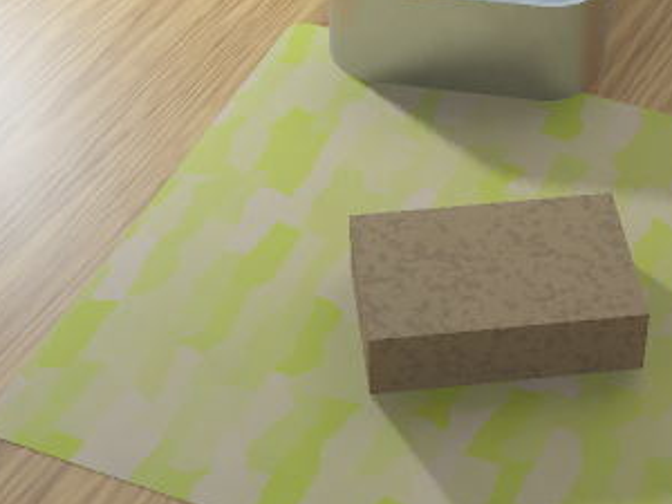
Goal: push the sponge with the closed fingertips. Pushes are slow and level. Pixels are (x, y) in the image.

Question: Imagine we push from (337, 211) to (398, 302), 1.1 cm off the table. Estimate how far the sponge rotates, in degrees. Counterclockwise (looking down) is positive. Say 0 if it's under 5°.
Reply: 28

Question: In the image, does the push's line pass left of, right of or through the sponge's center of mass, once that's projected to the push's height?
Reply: Left of it

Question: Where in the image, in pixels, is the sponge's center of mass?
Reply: (494, 290)
